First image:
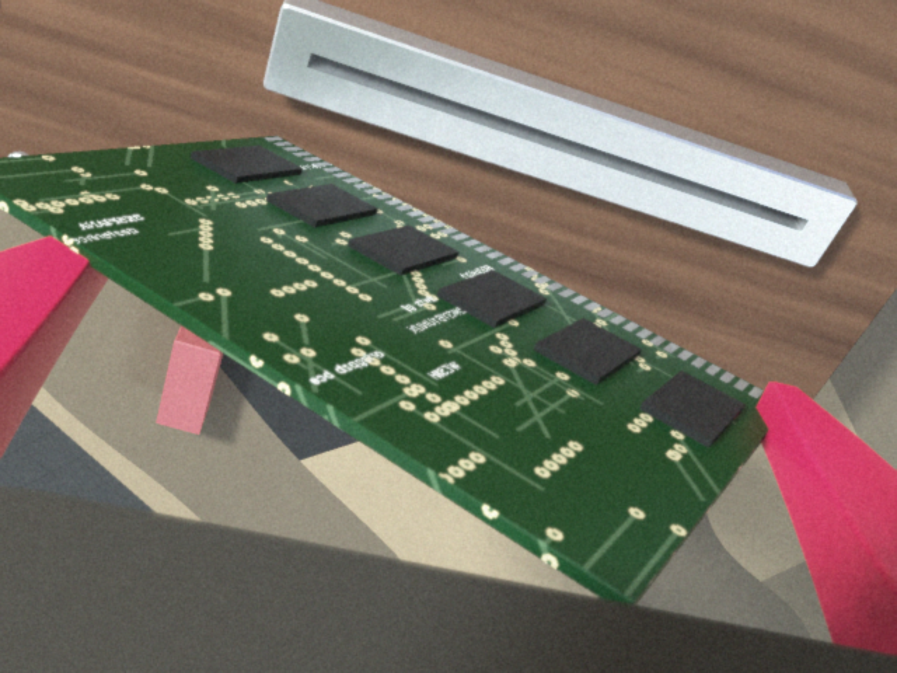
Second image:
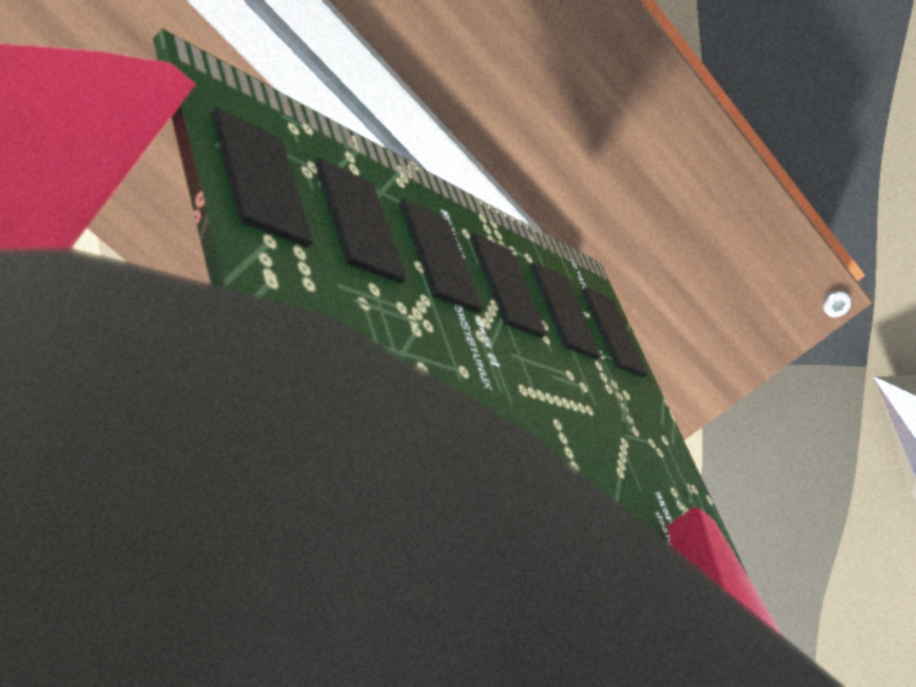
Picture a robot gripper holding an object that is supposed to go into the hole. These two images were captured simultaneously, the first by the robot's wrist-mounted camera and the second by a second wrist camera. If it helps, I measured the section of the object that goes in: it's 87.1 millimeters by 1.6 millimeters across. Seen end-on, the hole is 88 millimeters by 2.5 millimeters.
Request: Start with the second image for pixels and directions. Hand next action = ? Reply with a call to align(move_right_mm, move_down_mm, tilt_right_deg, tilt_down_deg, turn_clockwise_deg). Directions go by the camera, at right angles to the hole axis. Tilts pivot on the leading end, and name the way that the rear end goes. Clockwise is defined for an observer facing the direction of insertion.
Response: align(-10.9, -2.4, -15, -31, 4)
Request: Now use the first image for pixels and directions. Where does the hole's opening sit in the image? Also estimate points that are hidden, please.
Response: (567, 146)
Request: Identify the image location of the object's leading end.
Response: (502, 259)
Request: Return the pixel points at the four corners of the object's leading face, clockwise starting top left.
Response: (287, 140), (774, 395), (768, 405), (285, 150)
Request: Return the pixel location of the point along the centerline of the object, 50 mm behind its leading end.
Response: (273, 336)
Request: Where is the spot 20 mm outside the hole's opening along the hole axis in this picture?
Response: (575, 206)
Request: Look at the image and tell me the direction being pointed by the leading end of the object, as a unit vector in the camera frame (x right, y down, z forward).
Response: [0.51, -0.22, 0.83]
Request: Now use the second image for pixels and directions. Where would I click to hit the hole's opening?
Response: (353, 104)
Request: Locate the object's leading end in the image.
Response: (431, 177)
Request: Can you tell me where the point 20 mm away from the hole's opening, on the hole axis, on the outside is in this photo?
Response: (350, 140)
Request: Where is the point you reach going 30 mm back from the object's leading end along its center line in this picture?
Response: (505, 365)
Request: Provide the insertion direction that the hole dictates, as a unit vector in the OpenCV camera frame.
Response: [-0.07, -0.46, 0.88]
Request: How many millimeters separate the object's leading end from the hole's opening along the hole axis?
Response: 29.6 mm
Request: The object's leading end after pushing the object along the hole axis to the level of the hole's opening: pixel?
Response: (423, 118)
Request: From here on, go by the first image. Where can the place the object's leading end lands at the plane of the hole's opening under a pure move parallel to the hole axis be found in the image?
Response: (502, 163)
